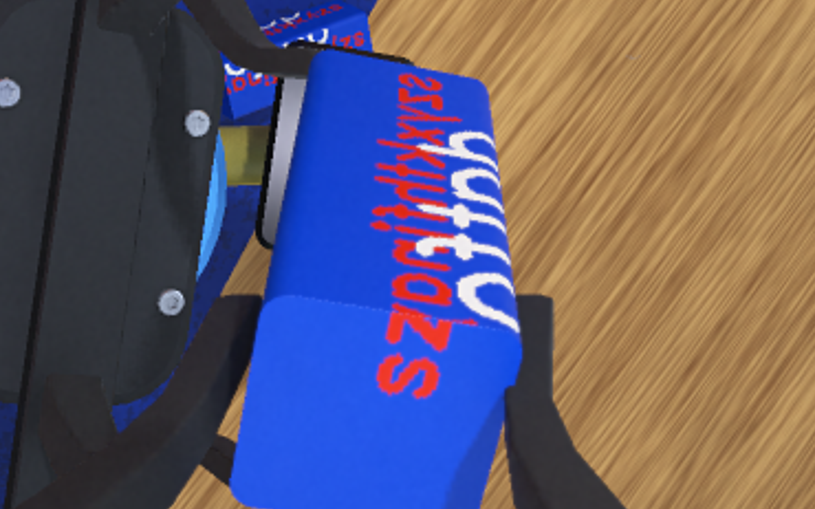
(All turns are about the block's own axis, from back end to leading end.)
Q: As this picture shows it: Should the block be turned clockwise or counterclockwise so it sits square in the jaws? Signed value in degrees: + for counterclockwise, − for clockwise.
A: 14
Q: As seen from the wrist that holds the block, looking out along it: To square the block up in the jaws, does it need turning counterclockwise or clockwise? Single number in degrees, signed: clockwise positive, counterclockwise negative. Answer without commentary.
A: -14
